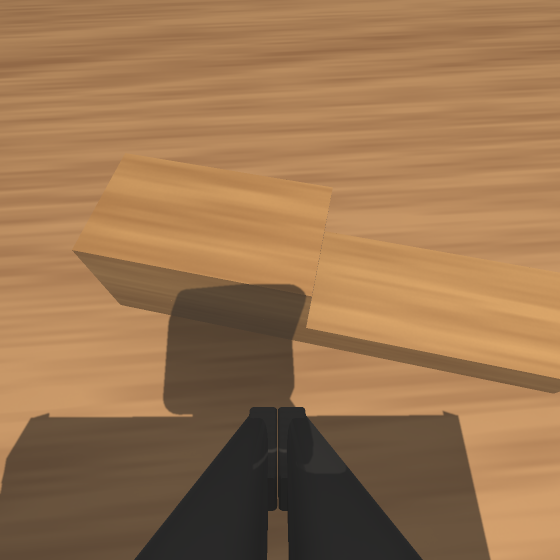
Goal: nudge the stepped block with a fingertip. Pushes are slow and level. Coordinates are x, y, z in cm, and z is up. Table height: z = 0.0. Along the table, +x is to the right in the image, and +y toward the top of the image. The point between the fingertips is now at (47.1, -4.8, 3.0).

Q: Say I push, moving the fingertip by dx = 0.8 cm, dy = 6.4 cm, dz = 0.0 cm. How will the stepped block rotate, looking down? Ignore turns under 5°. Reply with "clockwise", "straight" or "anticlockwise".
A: anticlockwise
